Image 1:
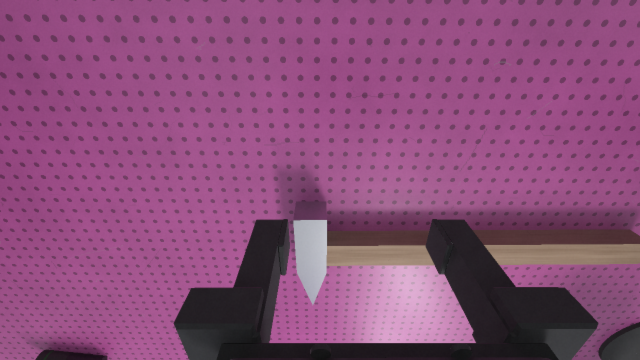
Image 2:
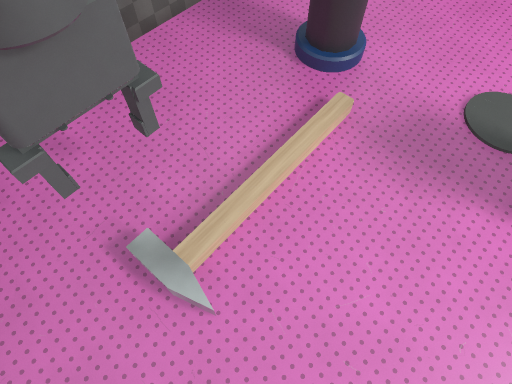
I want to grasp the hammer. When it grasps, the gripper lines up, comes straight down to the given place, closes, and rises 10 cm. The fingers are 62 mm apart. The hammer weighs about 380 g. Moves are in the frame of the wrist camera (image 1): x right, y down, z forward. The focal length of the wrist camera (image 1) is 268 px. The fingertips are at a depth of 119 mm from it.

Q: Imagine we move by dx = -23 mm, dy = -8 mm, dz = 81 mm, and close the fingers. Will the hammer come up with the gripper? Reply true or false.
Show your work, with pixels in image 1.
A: Open fingertips: [271, 200] and [353, 200]
Their height above the table: 7 mm
Way in: clear.
The fingers overlap it by 17 mm from their tips.
Width at the pads: 23 mm
Once gripped, the pads press on it head-on.
Weight: about 380 g
Center of mass: [338, 247], 43 mm horizontally from the middle of where it's gripped
The pads can hold that.
Answer: true

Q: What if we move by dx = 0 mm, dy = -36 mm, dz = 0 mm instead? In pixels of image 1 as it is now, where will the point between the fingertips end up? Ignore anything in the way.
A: [358, 151]

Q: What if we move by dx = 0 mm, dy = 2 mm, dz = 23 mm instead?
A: [352, 228]

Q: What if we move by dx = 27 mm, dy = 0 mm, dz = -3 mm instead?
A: [420, 234]

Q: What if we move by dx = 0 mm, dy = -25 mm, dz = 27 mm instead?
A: [351, 177]
